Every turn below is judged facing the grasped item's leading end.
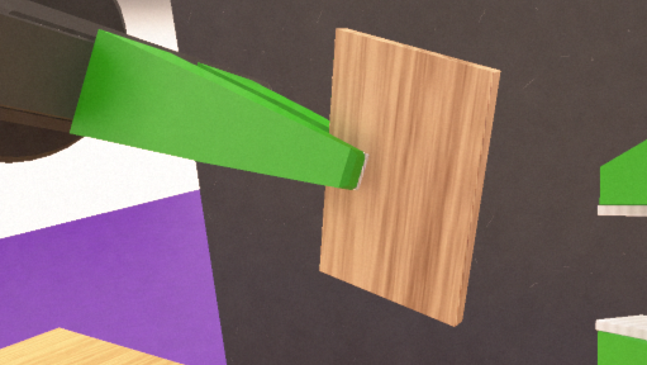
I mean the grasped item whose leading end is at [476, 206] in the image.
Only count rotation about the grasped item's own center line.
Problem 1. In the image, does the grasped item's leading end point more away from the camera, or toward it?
Toward
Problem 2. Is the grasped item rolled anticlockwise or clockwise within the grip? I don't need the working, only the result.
Anticlockwise
